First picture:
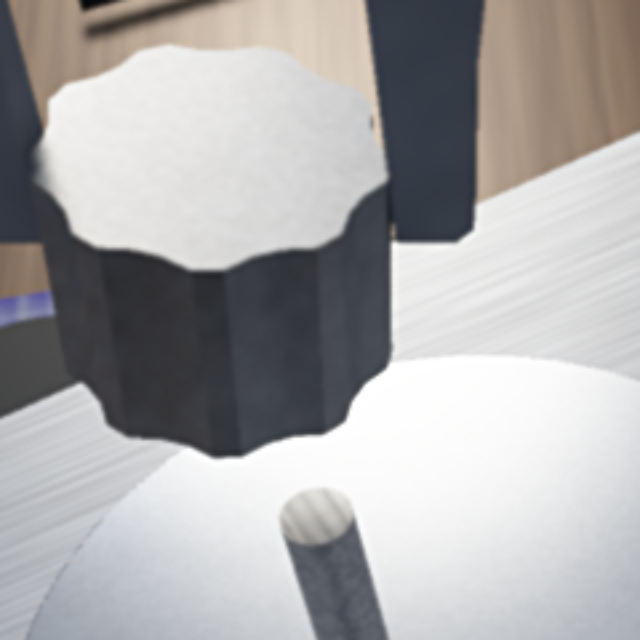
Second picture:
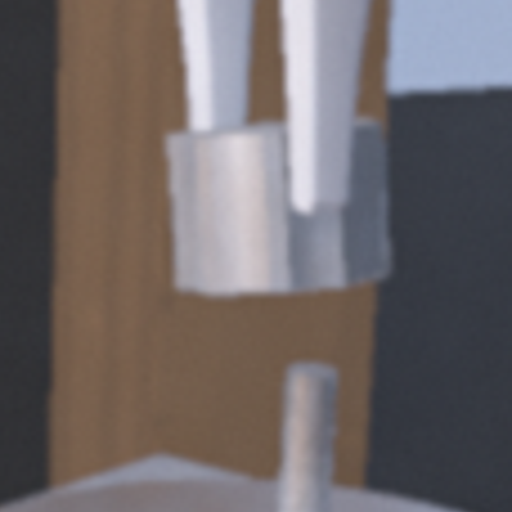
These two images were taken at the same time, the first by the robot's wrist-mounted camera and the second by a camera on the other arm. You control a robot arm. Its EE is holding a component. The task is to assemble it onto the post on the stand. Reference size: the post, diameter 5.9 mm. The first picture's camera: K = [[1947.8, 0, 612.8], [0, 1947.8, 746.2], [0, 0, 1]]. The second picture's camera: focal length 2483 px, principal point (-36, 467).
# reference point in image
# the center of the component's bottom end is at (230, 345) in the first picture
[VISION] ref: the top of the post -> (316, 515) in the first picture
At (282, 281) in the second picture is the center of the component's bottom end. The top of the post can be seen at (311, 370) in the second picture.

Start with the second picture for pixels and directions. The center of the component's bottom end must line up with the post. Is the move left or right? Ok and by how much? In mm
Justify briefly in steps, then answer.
Bottom at (282, 281), post at (311, 370)
Gap along the axis ≈ 12.2 mm
Pushed straight on, it lands at (277, 384)
Its miss has a component of 33.6 px left
Scale that way ≈ 8.66 px/mm
Offset = 33.6 / 8.66 = 3.9 mm
Answer: 3.9 mm right
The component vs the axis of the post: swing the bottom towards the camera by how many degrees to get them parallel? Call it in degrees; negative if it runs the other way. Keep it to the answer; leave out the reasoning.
-7
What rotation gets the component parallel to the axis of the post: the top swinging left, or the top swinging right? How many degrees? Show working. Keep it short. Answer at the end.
Bottom at (282, 281)
10 mm back along its center line: (278, 193)
If it were straight, that would be at (286, 194)
The difference has a component of 9.0 px left
At about 8.93 px/mm, that's 9.0 / 8.93 = 1.0 mm
Its top leans asin(1.0 / 10) = 6° that way, so its bottom points right
Answer: 6° right
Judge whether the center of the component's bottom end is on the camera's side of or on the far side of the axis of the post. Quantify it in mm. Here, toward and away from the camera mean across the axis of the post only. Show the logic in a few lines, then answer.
The second picture: bottom at (282, 281), post at (311, 370)
The first picture: bottom at (230, 345), post at (316, 515)
Let g be the gap along the axis, d the offset away from the second picture's camera, and s the offset to the right in the second picture
s ≈ -3.9 mm
In the second picture it looks 10.0 mm out along the axis: 0.97 g + 0.26 d = 10.0
In the first picture it looks -2.5 mm across the axis (right is positive): 0.75 d - 0.66 s = -2.5
Solving: g = 12.1 mm, d = -6.8 mm
Answer: 6.8 mm to the camera's side
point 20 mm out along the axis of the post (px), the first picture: (259, 325)
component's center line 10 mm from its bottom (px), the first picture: (219, 237)
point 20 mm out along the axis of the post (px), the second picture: (320, 202)
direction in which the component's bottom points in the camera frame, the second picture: [0.07, 0.98, 0.17]
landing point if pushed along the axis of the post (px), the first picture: (265, 456)
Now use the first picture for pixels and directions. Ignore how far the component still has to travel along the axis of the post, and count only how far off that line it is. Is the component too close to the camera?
No.
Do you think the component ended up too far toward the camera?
No
